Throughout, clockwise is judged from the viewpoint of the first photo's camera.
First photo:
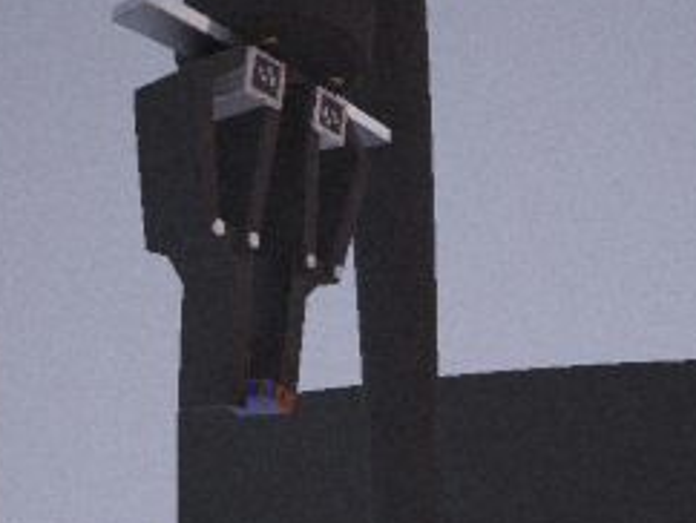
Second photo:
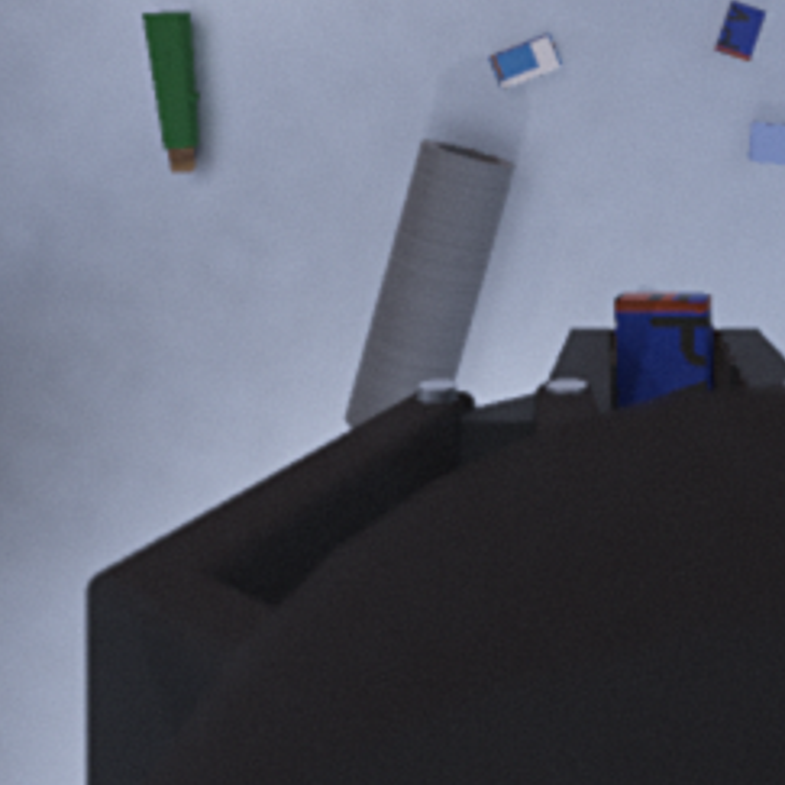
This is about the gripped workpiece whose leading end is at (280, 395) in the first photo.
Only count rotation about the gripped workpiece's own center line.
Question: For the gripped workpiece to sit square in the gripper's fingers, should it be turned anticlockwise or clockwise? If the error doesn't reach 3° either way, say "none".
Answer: anticlockwise
